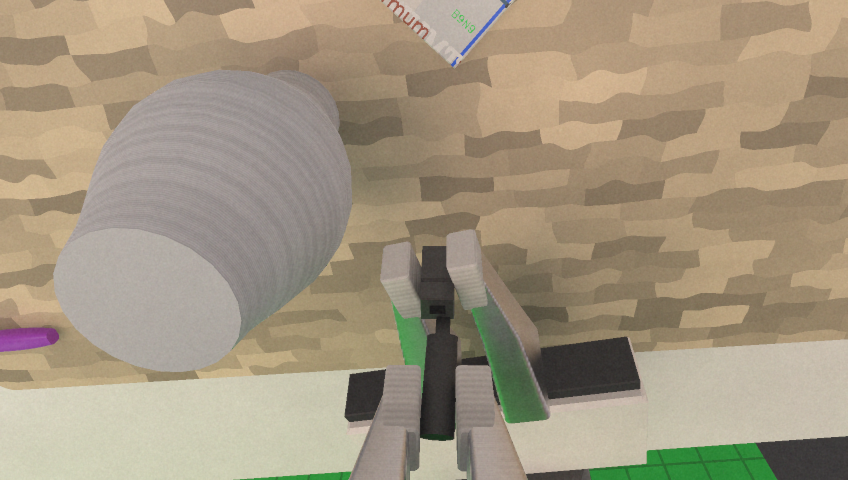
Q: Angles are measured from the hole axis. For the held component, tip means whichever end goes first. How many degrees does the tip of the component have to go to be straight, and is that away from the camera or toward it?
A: 6°, away from the camera
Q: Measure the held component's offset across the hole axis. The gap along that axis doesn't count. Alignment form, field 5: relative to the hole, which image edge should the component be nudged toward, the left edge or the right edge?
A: Left edge
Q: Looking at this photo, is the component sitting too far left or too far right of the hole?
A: It's sitting too far right.
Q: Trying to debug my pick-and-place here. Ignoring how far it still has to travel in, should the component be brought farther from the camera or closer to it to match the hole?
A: Closer
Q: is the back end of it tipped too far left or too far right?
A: left
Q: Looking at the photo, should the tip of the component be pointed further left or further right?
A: It should be pointed further left.
